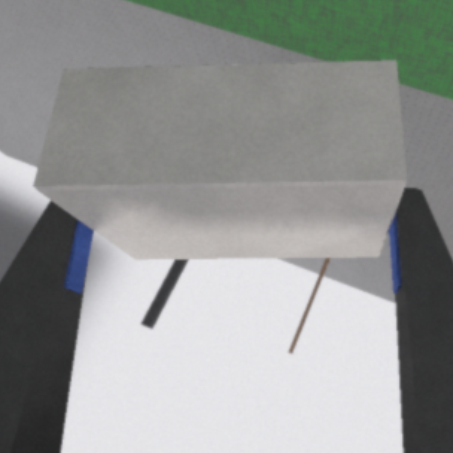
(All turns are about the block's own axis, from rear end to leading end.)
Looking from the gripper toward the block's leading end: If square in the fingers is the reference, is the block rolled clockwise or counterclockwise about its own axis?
counterclockwise
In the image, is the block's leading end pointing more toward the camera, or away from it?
away
